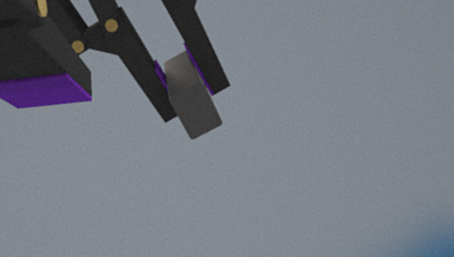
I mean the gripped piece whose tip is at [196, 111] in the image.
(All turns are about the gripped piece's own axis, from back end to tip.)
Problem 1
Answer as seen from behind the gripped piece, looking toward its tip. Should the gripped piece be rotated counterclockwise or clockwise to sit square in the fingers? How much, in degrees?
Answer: 1.9° clockwise
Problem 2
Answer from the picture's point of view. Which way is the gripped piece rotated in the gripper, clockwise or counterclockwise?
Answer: Clockwise
